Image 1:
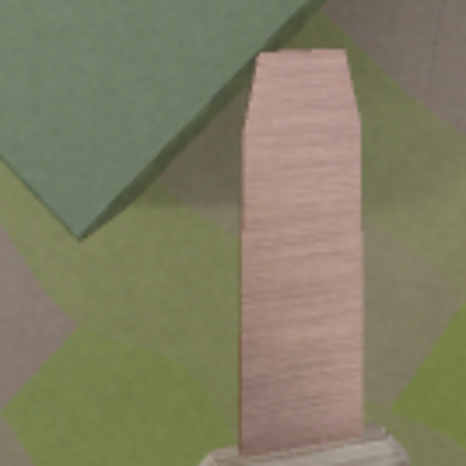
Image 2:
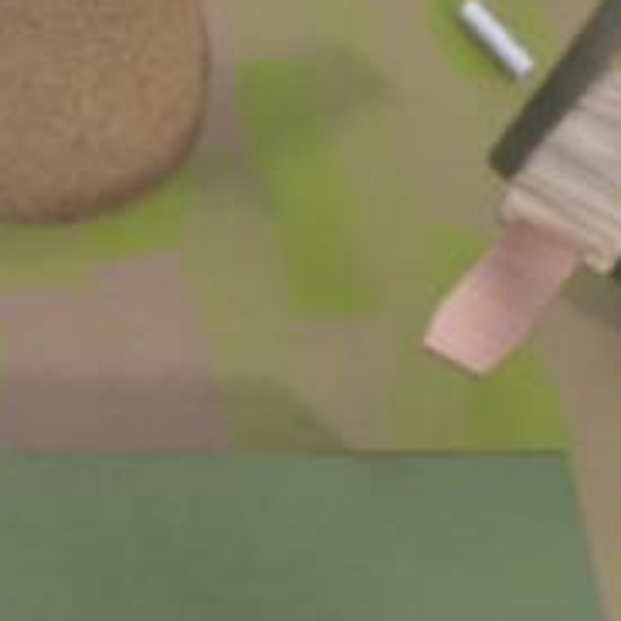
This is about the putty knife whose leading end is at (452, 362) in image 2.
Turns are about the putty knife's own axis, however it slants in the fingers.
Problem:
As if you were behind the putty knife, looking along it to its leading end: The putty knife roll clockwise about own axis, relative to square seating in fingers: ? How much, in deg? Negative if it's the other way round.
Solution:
+19
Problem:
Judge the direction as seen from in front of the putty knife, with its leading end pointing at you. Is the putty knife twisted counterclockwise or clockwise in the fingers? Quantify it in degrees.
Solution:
counterclockwise, 19°
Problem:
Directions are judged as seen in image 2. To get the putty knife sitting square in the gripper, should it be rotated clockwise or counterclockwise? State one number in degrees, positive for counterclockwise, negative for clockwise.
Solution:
-19
